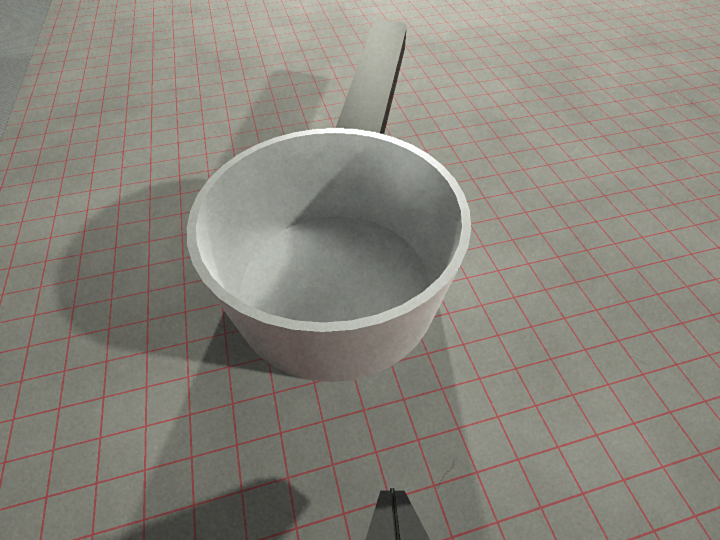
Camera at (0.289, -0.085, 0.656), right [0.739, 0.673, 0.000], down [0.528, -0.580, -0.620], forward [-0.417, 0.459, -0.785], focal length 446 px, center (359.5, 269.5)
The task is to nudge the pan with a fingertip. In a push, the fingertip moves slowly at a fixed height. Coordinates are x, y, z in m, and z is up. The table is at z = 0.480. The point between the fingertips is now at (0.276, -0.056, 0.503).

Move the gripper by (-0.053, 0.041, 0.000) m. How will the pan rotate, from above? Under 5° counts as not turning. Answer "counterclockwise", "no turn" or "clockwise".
no turn

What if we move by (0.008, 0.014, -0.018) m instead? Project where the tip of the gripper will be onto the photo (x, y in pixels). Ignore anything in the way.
(432, 497)

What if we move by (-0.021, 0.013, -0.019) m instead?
(369, 440)
